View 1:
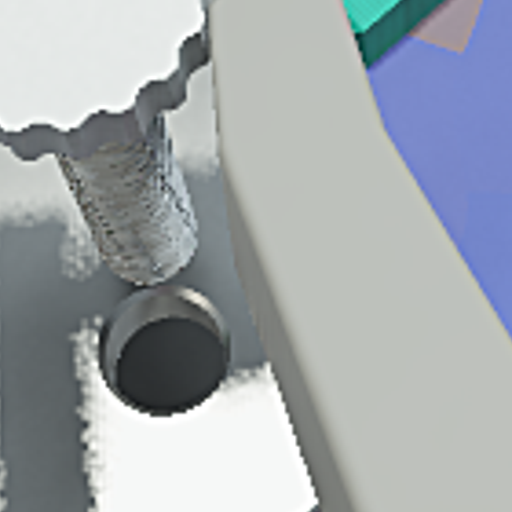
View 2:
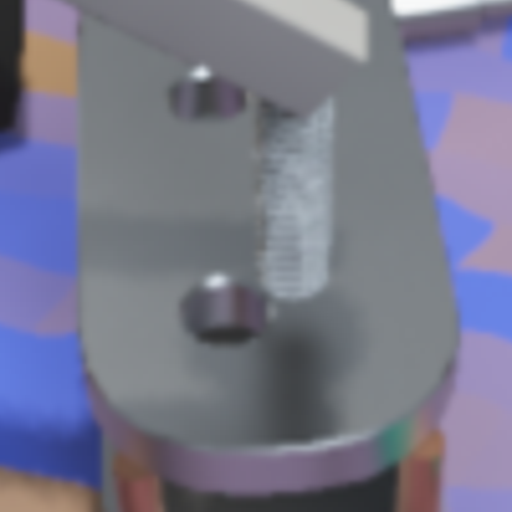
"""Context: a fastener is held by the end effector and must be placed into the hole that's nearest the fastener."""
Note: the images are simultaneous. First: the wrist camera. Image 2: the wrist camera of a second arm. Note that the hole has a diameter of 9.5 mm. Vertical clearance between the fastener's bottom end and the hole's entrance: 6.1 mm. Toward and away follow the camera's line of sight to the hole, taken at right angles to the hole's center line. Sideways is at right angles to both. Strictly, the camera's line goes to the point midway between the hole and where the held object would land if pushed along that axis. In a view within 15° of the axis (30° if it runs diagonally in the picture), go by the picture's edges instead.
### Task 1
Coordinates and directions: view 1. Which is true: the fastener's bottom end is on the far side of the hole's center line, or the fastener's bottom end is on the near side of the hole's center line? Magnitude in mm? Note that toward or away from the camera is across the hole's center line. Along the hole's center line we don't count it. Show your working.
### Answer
View 1: lower end at (148, 237), hole at (163, 350)
View 2: lower end at (292, 274), hole at (225, 311)
Let g be the gap along the axis, d the offset away from view 1's camera, and s the offset to the right in view 1
s ≈ 1.9 mm
In view 1 it looks 8.7 mm out along the axis: 0.26 g + 0.96 d - 0.02 s = 8.7
In view 2 it looks 3.6 mm out along the axis: 0.68 g + 0.11 d - 0.73 s = 3.6
Solving: g = 6.1 mm, d = 7.4 mm
So: 7.4 mm to the far side
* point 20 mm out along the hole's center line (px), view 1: (137, 280)
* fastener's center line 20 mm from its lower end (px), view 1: (115, 152)
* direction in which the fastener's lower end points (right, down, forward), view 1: [0.06, 0.38, 0.92]
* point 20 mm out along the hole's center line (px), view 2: (218, 180)
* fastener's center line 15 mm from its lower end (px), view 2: (292, 172)
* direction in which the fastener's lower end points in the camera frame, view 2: [-0.02, 0.64, 0.76]
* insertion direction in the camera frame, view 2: [-0.02, 0.63, 0.77]
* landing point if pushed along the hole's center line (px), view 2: (293, 312)
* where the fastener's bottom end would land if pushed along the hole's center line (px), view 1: (156, 259)

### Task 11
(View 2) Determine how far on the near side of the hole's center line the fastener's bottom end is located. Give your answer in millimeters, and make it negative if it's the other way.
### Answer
0.6
